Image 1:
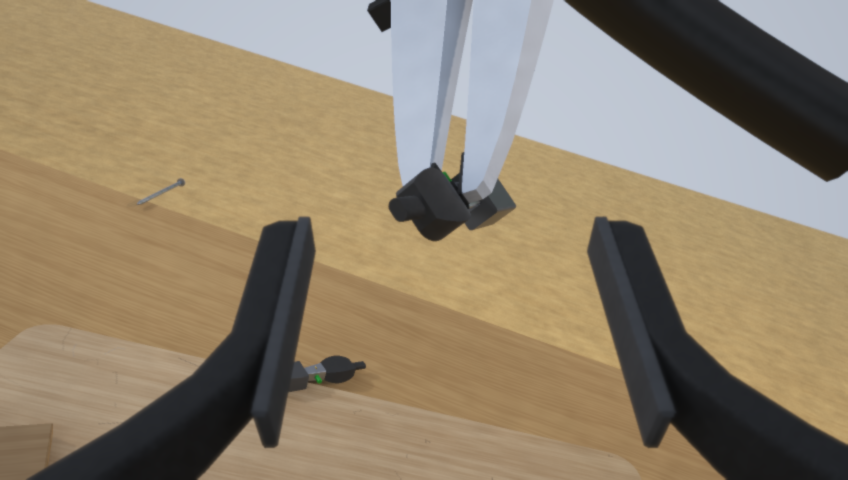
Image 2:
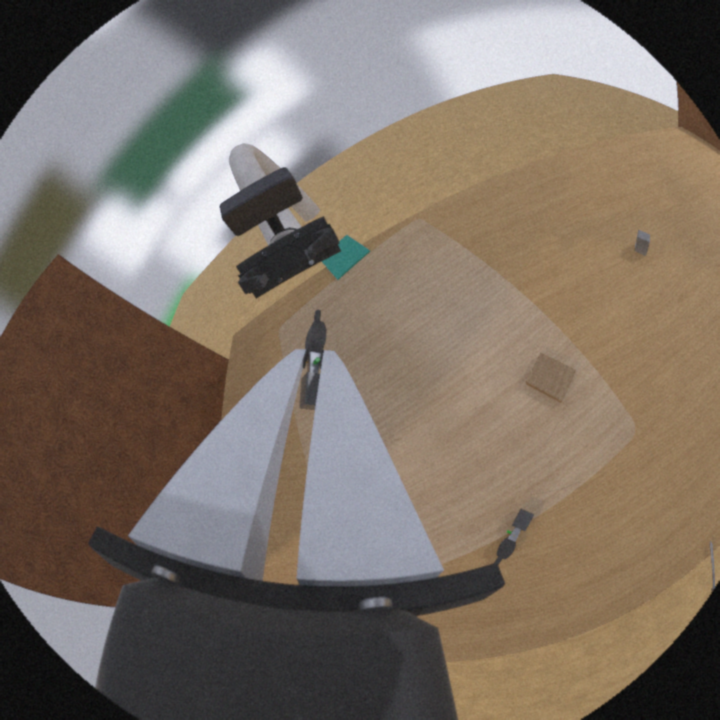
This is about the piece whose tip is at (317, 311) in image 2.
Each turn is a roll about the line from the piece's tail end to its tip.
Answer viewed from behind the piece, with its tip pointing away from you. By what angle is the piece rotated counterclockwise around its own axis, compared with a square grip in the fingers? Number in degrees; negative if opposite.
-19
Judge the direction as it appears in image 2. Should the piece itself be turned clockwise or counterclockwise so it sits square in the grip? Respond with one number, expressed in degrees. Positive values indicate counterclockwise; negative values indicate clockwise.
19
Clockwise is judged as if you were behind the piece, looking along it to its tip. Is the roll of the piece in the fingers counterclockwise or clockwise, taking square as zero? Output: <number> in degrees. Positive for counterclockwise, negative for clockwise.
-19
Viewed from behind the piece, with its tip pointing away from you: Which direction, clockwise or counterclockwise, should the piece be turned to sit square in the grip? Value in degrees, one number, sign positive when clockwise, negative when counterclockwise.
-19
